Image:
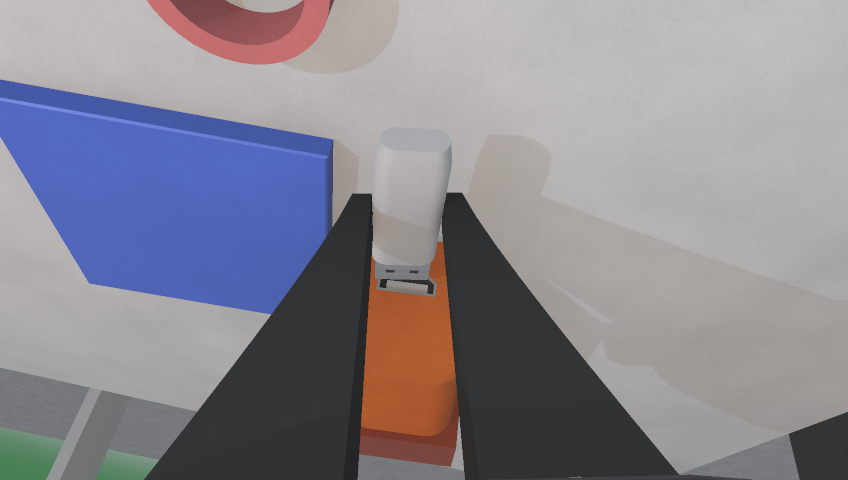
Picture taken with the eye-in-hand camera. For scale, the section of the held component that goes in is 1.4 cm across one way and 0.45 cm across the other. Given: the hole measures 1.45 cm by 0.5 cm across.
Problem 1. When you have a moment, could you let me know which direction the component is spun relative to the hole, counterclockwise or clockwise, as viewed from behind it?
Counterclockwise
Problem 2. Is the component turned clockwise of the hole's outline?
No.
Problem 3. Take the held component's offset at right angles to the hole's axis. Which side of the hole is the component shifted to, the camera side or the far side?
The far side, 1.4 mm.
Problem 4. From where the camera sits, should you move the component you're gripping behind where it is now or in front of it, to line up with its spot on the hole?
In front
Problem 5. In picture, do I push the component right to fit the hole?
Yes
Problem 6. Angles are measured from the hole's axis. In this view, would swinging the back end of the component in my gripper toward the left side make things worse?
No
